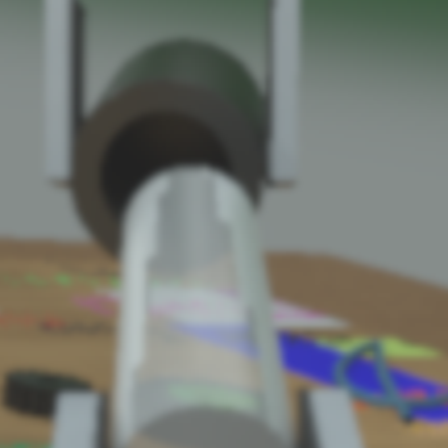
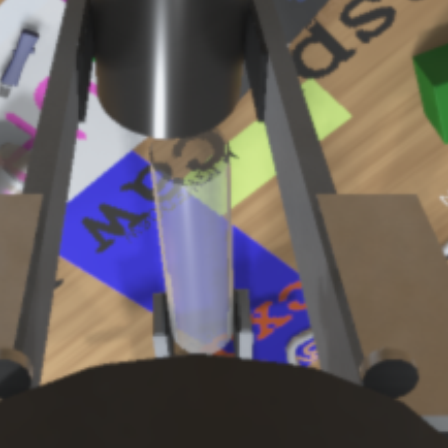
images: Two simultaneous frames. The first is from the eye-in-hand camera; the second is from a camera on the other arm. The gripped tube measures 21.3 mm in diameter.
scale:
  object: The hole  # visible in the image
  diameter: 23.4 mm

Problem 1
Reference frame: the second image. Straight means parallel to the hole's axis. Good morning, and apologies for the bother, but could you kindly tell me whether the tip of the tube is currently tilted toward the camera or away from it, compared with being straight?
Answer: Toward

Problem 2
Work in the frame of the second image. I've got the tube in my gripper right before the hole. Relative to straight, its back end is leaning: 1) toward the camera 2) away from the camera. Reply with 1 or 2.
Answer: 2

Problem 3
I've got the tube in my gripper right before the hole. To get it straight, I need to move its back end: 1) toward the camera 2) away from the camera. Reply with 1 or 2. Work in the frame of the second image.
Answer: 1

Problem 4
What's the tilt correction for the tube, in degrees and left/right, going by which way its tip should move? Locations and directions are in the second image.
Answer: 4.2° right

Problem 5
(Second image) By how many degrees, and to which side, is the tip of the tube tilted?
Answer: 4.2° to the left

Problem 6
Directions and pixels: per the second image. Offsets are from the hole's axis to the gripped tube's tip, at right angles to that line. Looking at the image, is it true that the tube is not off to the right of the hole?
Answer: No

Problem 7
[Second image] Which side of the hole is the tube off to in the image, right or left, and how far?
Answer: Right, 5.8 mm

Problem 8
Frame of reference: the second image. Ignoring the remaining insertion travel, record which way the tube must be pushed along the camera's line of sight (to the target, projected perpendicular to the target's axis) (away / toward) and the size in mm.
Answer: Toward, 3.4 mm

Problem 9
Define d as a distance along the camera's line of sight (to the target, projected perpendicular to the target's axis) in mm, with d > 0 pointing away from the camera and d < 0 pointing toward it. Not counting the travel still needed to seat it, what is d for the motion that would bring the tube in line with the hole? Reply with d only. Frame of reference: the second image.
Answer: -3.4

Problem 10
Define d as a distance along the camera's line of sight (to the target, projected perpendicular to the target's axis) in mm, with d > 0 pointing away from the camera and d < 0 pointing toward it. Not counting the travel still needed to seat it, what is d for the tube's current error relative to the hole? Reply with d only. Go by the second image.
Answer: 3.4
